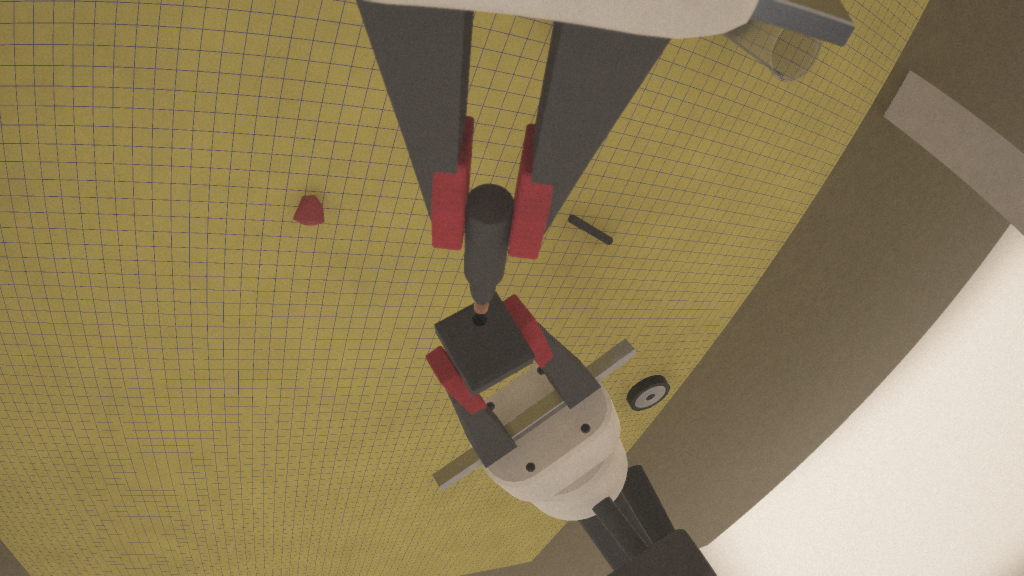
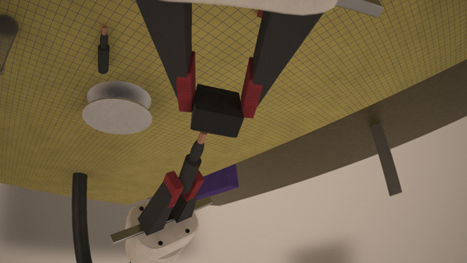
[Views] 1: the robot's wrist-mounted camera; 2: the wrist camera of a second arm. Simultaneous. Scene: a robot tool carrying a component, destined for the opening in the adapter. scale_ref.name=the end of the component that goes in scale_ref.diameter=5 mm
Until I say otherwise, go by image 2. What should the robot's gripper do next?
Tilt the component's rear end 4 degrees right and 5 degrees to the near side, pivoting on its leading end. Then slide it straight in.
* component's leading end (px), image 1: (481, 308)
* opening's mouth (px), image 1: (479, 319)
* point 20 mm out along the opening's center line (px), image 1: (480, 303)
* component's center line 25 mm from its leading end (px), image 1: (483, 276)
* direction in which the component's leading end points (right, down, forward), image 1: [-0.07, 0.43, 0.90]
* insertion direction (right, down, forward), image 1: [-0.07, 0.32, 0.95]
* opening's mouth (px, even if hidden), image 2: (209, 114)
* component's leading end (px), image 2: (204, 132)
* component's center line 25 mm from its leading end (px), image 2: (194, 156)
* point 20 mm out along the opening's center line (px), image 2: (202, 137)
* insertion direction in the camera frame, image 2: [0.28, -0.78, -0.56]
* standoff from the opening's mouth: 15 mm
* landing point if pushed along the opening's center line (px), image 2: (209, 114)
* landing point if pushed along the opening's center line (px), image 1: (480, 319)

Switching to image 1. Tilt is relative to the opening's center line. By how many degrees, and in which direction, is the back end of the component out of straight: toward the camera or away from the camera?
7°, away from the camera
